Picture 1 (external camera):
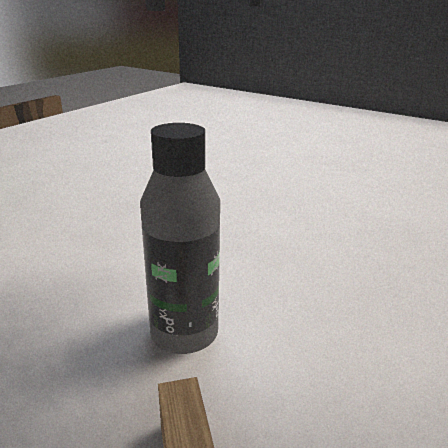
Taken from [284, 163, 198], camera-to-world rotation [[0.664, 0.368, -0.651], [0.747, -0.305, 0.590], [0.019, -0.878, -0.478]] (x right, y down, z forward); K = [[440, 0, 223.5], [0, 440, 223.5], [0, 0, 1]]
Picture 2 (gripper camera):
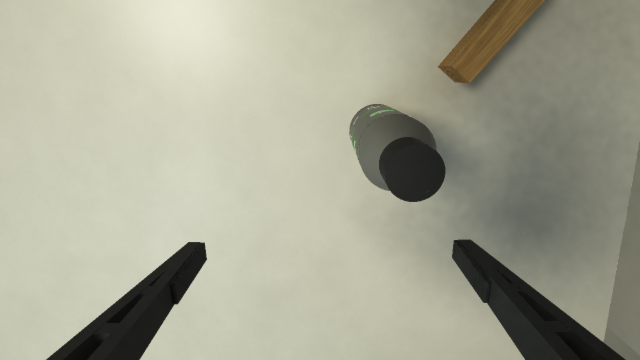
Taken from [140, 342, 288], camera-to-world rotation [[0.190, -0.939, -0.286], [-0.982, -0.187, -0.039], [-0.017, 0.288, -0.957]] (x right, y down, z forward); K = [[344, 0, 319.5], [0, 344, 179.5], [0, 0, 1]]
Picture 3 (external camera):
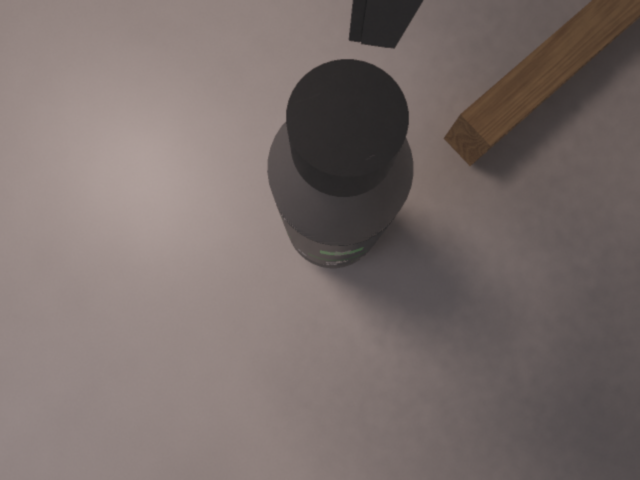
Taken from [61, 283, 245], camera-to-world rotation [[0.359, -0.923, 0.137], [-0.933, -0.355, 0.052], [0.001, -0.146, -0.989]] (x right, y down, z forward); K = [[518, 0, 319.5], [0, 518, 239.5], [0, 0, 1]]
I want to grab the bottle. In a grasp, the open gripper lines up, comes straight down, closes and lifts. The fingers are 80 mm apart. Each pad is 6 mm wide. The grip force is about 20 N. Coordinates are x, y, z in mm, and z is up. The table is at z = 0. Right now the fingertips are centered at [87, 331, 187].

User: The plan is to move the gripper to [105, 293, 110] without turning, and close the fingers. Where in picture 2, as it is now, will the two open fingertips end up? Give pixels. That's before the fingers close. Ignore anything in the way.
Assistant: [329, 163] and [480, 161]

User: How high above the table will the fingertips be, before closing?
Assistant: 110 mm

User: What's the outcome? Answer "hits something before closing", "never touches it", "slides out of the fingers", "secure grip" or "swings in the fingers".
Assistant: secure grip
